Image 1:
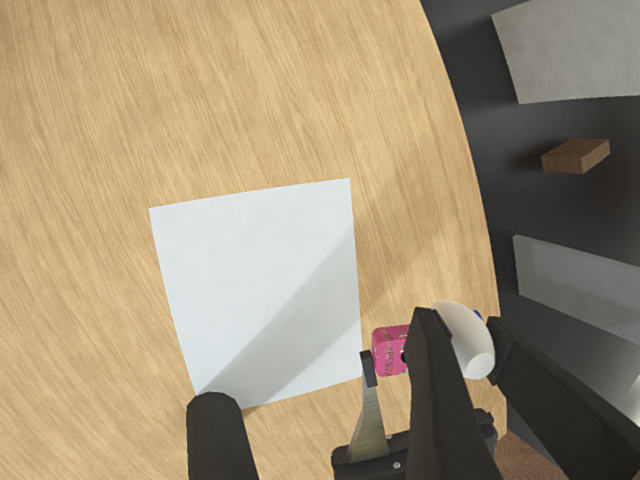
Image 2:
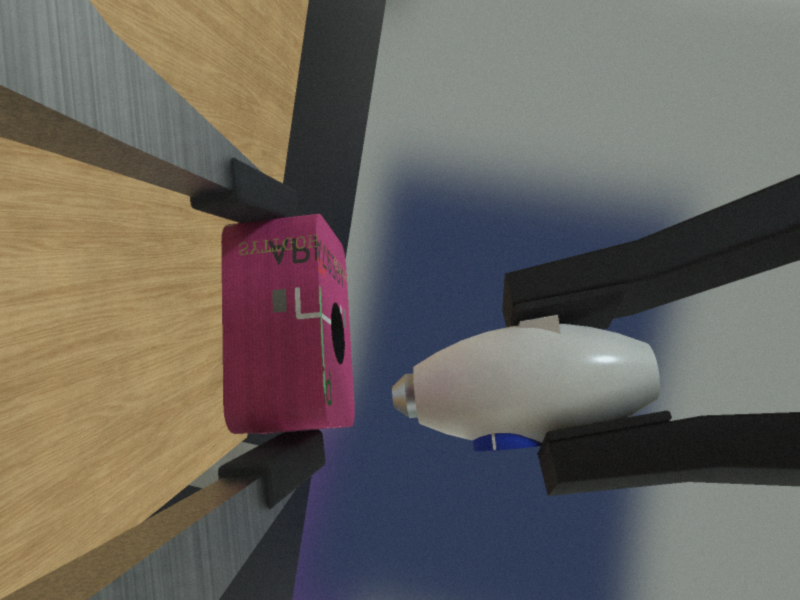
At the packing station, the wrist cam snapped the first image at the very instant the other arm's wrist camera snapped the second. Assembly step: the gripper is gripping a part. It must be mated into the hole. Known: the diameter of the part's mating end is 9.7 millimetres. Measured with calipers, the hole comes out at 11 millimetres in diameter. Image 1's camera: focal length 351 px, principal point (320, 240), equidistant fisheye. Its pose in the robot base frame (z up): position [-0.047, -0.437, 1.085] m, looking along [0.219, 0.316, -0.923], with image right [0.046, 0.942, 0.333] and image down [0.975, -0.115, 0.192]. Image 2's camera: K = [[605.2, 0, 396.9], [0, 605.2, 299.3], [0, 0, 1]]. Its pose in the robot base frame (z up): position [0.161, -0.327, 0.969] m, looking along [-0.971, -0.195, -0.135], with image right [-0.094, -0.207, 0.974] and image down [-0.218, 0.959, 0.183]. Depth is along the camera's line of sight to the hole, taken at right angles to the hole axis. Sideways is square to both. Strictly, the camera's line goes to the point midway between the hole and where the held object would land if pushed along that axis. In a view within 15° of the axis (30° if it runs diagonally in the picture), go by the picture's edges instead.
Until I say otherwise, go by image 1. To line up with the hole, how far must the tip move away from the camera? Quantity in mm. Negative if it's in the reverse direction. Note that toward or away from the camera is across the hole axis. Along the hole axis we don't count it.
21
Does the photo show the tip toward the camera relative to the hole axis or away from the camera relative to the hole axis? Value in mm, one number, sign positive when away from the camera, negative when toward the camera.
-21
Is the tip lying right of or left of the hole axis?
Right
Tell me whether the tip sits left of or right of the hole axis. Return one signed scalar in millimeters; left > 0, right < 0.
-25
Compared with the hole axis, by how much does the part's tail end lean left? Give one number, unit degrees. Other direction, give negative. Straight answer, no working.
1
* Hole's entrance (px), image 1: (410, 355)
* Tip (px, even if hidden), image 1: (434, 307)
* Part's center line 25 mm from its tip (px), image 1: (452, 330)
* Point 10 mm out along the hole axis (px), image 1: (415, 365)
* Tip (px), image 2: (393, 397)
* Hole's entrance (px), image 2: (338, 333)
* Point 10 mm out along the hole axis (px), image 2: (394, 327)
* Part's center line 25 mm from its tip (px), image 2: (507, 385)
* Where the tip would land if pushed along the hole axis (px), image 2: (370, 399)
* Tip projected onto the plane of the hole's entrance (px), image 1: (431, 303)
